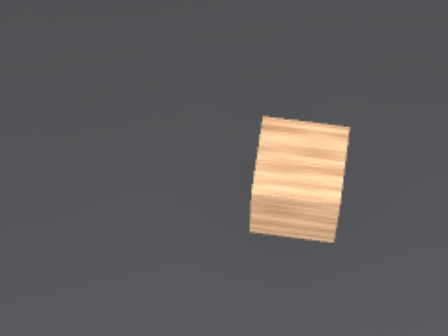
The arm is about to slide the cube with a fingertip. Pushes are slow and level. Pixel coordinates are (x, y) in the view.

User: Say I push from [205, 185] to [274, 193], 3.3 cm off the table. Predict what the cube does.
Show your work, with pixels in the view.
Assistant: In the view, it goes mostly right.
The center of mass is at [298, 180]. Projected to the push's height, it's at [300, 165].
The push's line passes below the center of mass.
Pushing right, below the center of mass, turns it counterclockwise.
Answer: It slides, and turns counterclockwise by about 30° (seen from above).
